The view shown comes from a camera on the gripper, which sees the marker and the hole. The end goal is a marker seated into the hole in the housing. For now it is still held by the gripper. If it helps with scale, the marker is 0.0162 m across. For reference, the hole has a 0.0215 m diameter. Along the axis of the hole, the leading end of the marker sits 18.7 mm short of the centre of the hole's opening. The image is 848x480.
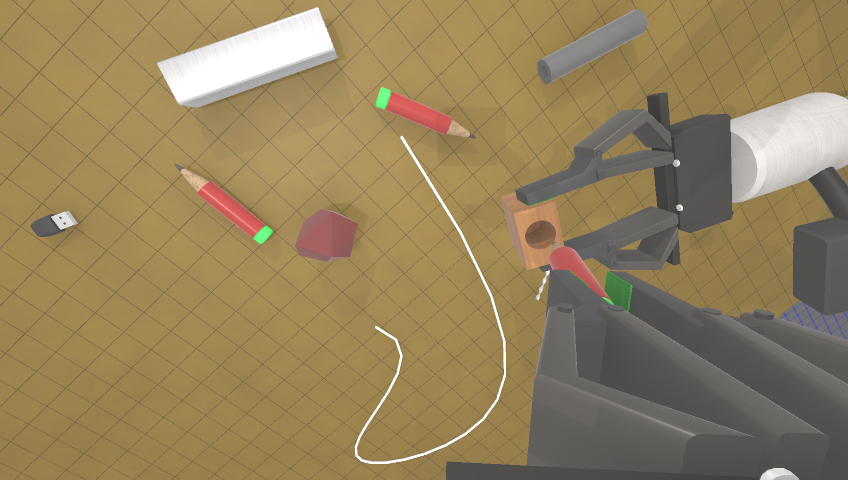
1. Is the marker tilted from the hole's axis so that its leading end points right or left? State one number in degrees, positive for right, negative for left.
6

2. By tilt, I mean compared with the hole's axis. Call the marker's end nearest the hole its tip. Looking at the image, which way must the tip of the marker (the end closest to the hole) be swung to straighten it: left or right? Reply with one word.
left
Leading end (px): (553, 242)
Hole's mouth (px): (540, 235)
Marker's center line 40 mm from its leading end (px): (569, 268)
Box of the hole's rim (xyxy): [525, 220, 556, 249]
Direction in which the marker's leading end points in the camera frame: [0.13, -0.35, 0.93]
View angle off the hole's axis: 26°
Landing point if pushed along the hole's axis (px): (544, 233)
